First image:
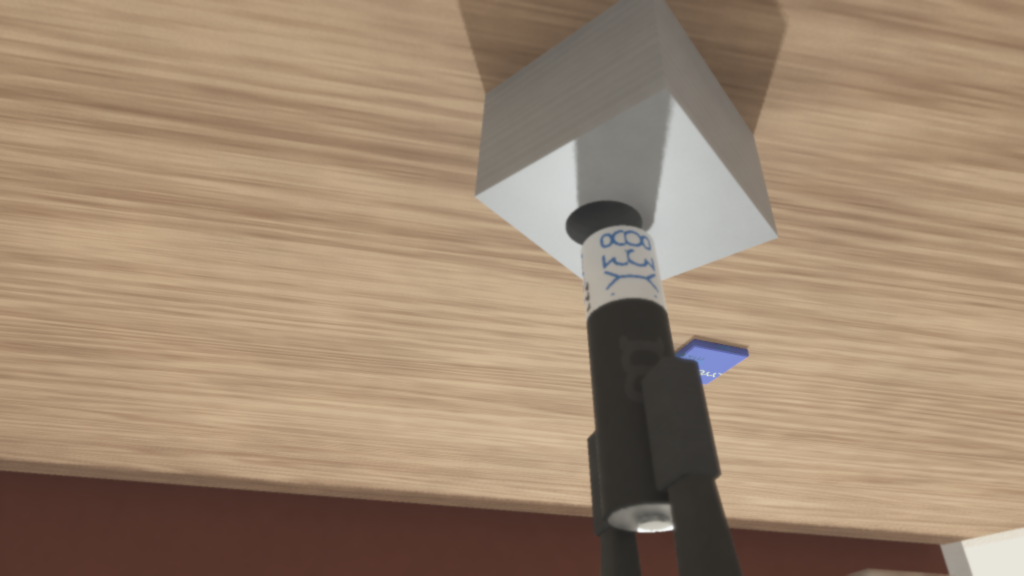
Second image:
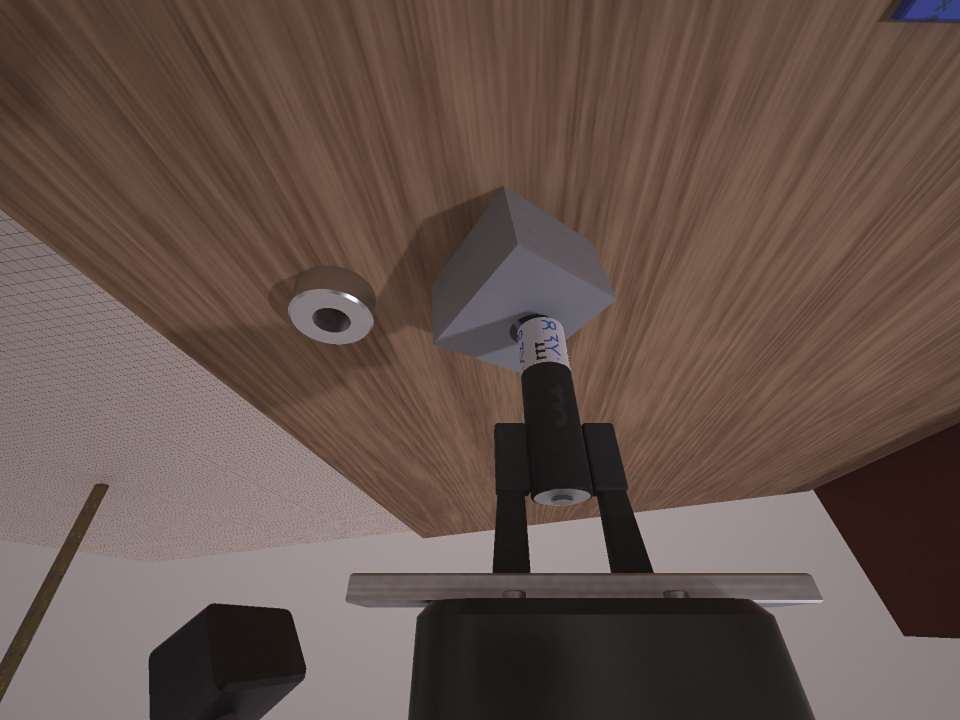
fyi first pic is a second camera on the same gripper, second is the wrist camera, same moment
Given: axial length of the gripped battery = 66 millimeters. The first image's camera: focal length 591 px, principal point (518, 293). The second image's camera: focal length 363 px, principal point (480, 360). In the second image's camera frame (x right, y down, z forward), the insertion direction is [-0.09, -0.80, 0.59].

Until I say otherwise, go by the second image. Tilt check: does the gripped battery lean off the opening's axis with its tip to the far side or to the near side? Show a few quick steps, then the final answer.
If it were straight, the gripped battery would be seen about 51° from end-on
It's seen about 49° from end-on
Its rear end leans 51 - 49 = 2° to the near side, so its tip points to the far side
Answer: Far side
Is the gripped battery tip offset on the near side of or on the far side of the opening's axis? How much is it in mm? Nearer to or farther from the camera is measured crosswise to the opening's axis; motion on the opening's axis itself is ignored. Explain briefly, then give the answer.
The second image: tip at (540, 332), opening at (532, 329)
The first image: tip at (617, 249), opening at (603, 225)
Let g be the gap along the axis, d the offset away from the second image's camera, and s the offset to the right in the second image
s ≈ 3.0 mm
In the second image it looks 1.6 mm out along the axis: 0.77 g + 0.63 d - 0.01 s = 1.6
In the first image it looks 3.1 mm across the axis (right is positive): -0.99 d - 0.15 s = 3.1
Solving: g = 5.1 mm, d = -3.6 mm
Answer: 3.6 mm to the near side
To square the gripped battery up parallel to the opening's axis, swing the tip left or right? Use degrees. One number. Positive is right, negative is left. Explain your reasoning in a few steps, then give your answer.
Tip at (540, 332)
50 mm back along its center line: (555, 449)
If it were straight, that would be at (569, 450)
The difference has a component of 13.2 px left
At about 3.16 px/mm, that's 13.2 / 3.16 = 4.2 mm
Its rear end leans asin(4.2 / 50) = 5° that way, so its tip points right
Answer: -5
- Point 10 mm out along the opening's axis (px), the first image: (605, 258)
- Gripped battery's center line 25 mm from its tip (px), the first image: (628, 334)
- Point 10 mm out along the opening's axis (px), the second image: (536, 348)
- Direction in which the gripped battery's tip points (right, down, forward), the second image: [0.00, -0.80, 0.60]
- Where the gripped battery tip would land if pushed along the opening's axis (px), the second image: (537, 322)
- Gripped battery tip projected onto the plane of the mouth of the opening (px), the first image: (616, 233)
